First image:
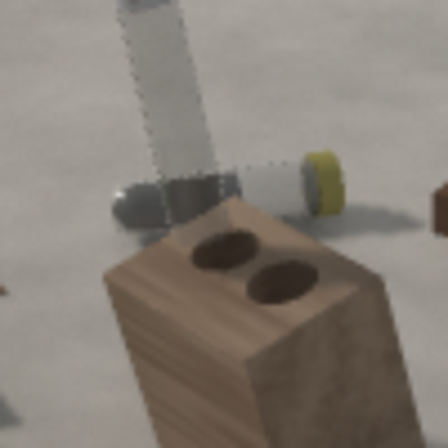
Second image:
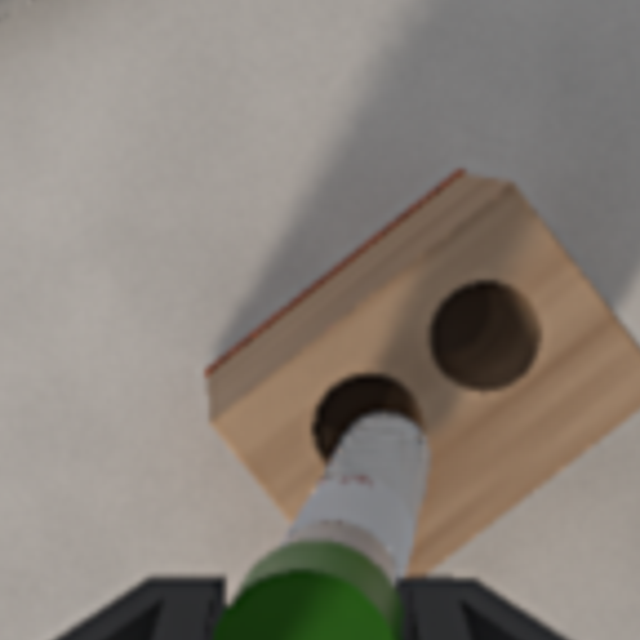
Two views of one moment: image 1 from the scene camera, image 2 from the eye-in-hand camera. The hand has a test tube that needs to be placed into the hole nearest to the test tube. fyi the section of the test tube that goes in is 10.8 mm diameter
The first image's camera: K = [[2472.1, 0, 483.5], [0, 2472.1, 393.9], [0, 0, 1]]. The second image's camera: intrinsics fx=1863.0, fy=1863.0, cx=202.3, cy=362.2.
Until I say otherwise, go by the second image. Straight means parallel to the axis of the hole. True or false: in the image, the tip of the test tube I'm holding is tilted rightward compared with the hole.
True
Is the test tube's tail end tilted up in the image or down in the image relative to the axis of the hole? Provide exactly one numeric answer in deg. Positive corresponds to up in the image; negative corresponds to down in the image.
1
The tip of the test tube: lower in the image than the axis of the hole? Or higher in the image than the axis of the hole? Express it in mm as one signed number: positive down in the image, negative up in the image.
2.9
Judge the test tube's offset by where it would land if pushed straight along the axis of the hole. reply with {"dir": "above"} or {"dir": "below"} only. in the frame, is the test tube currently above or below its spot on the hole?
{"dir": "below"}
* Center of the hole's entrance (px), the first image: [225, 250]
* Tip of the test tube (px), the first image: [203, 234]
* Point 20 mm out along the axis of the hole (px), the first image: [198, 159]
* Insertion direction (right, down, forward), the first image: [0.18, 0.78, 0.59]
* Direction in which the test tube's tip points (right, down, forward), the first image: [0.17, 0.87, 0.46]
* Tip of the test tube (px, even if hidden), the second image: [385, 458]
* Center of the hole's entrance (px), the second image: [367, 427]
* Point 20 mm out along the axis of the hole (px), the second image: [383, 456]
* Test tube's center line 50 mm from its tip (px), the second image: [351, 543]
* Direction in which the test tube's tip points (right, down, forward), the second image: [0.16, -0.10, 0.98]
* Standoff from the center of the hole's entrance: 5.2 mm
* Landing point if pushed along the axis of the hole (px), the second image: [381, 451]
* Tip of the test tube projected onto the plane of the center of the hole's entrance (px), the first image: [210, 258]
